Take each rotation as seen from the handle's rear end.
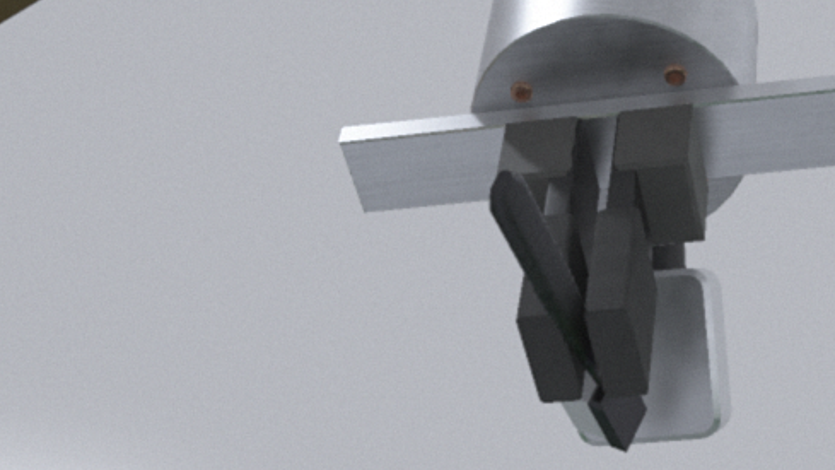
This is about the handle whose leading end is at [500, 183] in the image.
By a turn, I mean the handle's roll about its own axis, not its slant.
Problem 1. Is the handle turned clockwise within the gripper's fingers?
no
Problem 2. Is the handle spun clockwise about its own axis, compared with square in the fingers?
no
